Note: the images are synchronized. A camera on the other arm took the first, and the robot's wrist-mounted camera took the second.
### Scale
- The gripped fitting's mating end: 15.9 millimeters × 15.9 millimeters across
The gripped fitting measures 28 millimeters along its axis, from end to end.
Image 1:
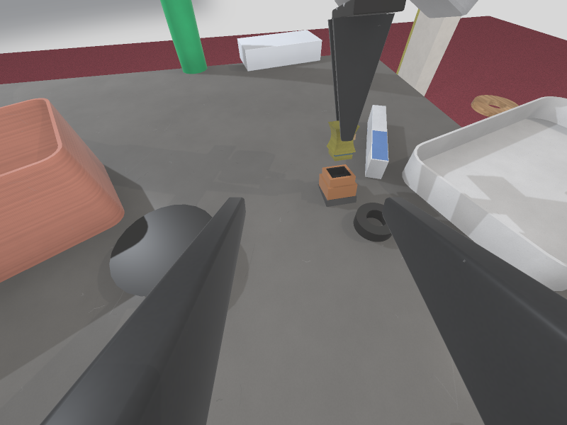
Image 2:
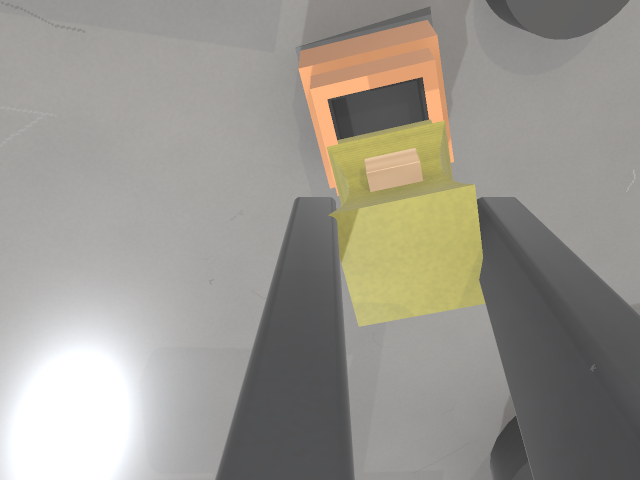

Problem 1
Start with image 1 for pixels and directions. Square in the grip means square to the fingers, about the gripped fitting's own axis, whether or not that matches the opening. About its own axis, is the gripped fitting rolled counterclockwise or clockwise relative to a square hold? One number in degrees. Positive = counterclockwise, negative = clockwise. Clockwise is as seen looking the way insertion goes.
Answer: +13.6
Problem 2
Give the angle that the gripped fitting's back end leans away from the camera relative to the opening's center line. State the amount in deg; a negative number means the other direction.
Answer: 0.0
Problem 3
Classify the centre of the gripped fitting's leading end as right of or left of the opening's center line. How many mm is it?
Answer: Left, 0.3 mm
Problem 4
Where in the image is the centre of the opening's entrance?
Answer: (338, 171)
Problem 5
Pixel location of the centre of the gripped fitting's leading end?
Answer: (339, 156)
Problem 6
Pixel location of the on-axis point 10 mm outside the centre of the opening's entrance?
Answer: (339, 162)
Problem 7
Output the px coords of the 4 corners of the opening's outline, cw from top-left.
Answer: (326, 168), (343, 166), (350, 175), (332, 177)
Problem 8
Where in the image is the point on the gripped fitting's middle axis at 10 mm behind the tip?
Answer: (341, 145)
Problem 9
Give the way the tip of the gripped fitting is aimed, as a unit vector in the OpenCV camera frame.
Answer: [0.06, 0.77, 0.64]
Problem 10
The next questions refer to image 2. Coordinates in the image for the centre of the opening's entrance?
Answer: (383, 132)
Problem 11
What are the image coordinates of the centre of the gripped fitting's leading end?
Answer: (391, 169)
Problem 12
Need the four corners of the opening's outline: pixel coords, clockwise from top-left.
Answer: (331, 101), (419, 81), (432, 161), (349, 179)
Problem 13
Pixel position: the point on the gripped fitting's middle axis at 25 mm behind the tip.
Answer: (409, 248)
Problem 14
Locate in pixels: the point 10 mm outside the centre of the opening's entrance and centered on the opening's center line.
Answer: (387, 153)
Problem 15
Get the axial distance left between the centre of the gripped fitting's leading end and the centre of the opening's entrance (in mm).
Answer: 15.7 mm
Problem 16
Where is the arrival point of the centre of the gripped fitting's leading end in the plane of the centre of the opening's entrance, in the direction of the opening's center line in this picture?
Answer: (383, 133)
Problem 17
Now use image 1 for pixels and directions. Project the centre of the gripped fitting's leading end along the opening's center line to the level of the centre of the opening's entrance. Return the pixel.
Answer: (338, 171)
